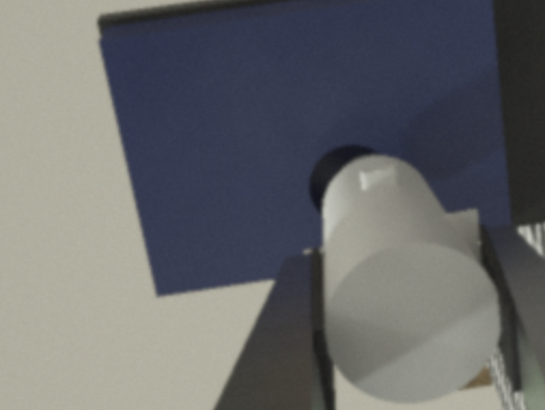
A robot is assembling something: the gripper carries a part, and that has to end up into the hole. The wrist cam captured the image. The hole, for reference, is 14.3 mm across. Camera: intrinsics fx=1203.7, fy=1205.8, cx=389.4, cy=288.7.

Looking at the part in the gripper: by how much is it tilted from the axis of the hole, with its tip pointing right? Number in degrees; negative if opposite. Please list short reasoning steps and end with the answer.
Tip at [372, 190]
30 mm back along its center line: [394, 263]
If it were straight, that would be at [388, 264]
The difference has a component of 6.5 px right
At about 7.17 px/mm, that's 6.5 / 7.17 = 0.9 mm
Its back end leans asin(0.9 / 30) = 2° that way, so its tip points left
Answer: -2
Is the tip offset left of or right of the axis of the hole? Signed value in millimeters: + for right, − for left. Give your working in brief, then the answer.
Tip at [372, 190], hole at [352, 186]
Gap along the axis ≈ 3.5 mm
Pushed straight in, it lands at [370, 183]
Its miss has a component of 18.6 px right
Scale that way ≈ 6.07 px/mm
Offset = 18.6 / 6.07 = 3.1 mm
Answer: 3.1
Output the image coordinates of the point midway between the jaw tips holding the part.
[403, 275]
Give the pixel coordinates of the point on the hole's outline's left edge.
[309, 194]
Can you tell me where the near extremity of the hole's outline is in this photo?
[344, 145]
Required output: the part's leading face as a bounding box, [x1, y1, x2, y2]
[335, 155, 408, 224]
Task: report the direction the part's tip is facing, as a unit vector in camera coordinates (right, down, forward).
[-0.12, -0.41, 0.90]
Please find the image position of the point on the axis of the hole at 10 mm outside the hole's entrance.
[355, 207]
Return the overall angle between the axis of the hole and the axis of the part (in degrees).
2
